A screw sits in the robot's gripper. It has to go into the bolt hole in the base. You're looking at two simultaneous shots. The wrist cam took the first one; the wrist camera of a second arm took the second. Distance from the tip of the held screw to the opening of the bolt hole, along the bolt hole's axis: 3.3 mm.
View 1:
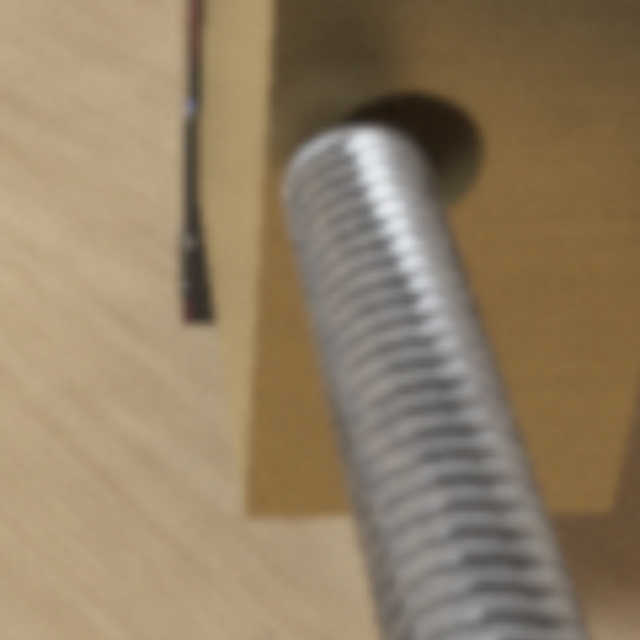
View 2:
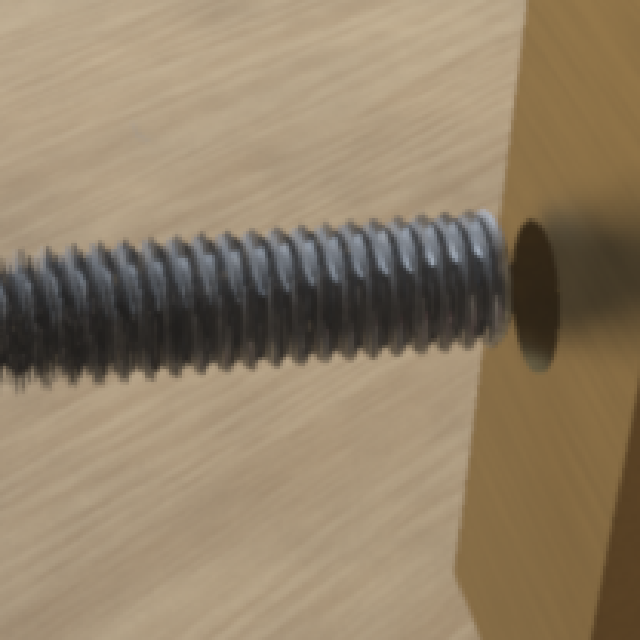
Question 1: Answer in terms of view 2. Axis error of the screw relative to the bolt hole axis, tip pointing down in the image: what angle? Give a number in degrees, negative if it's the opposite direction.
-1

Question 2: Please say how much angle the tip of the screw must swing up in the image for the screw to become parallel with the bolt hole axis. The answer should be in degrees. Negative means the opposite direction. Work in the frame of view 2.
-1

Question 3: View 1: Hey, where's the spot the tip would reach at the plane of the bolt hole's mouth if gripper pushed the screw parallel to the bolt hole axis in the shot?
[351, 167]

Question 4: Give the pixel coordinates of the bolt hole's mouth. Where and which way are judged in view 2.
[534, 297]

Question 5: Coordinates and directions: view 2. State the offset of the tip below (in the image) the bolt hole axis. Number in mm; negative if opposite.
-2

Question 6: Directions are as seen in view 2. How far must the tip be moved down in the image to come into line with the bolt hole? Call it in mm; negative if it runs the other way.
2

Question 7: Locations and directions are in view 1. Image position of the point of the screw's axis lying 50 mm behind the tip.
[458, 550]

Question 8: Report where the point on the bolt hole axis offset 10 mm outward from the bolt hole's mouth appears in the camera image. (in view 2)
[448, 302]

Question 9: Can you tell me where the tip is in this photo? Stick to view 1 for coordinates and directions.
[356, 185]

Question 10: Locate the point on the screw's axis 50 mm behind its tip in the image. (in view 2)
[47, 318]

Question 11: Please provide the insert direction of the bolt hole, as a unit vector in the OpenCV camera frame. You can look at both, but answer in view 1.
[-0.01, -0.57, 0.82]

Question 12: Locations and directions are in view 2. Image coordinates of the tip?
[492, 278]

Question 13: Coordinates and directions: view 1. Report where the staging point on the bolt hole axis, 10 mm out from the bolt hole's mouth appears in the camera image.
[419, 217]

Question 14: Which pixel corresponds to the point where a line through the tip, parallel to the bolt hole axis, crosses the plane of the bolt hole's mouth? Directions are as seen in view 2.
[519, 276]

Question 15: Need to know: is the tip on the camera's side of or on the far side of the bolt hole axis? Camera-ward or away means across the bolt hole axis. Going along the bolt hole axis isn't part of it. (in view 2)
far side

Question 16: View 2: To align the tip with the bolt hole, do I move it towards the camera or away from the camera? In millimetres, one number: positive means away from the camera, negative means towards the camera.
-5

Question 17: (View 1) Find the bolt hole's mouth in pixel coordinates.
[402, 161]

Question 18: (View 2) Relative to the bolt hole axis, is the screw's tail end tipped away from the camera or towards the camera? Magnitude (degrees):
0 degrees

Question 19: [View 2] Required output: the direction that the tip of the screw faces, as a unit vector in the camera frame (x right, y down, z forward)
[0.95, -0.11, 0.28]
